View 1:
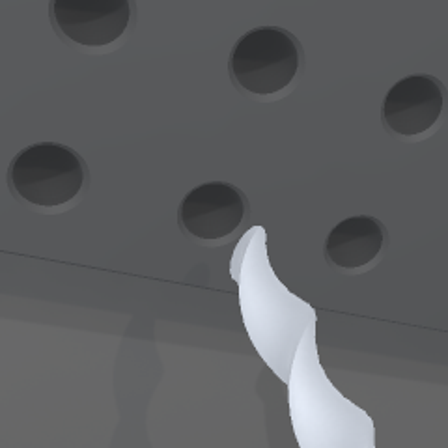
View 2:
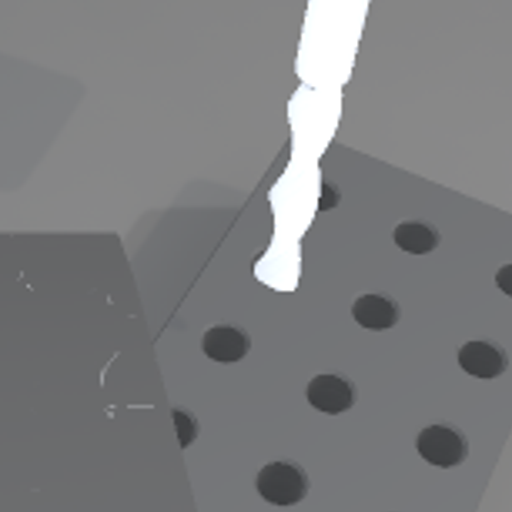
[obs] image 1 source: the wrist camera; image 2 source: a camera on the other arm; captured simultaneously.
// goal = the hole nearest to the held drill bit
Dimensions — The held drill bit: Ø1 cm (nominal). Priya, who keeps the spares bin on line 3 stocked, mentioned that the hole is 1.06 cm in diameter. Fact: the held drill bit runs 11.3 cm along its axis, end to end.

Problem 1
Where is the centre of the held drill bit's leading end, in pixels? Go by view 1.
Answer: [247, 253]

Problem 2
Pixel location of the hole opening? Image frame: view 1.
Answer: [214, 214]

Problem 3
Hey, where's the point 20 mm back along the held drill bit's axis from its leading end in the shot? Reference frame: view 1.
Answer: [285, 329]

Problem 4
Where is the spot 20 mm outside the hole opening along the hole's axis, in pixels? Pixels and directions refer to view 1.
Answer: [245, 280]

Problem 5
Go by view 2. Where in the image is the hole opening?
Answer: [224, 341]

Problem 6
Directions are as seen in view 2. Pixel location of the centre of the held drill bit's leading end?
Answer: [274, 279]

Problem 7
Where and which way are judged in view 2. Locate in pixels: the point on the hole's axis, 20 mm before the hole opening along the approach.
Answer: [233, 291]

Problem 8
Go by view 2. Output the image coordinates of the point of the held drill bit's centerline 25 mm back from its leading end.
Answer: [291, 206]

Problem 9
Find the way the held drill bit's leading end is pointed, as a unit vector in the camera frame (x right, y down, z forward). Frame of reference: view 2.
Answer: [-0.02, 0.60, 0.80]

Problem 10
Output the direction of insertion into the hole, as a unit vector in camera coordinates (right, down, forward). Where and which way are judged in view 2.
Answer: [-0.02, 0.60, 0.80]

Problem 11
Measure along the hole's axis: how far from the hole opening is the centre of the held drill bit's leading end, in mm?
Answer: 25 mm

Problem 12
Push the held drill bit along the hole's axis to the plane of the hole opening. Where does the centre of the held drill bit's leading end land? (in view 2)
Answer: [259, 344]

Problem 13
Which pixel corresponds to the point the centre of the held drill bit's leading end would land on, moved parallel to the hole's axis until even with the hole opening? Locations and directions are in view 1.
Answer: [207, 170]

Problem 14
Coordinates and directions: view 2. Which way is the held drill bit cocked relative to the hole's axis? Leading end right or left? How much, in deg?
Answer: 0°

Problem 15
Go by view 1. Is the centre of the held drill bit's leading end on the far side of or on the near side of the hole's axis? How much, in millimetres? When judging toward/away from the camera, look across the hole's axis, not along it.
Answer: 8 mm to the near side
